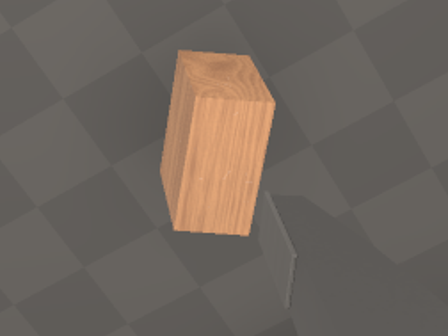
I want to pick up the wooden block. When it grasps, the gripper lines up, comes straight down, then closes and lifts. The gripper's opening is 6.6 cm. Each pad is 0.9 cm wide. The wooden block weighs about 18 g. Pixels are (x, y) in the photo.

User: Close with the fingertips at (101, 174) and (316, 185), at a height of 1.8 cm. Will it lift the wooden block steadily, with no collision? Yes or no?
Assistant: Yes
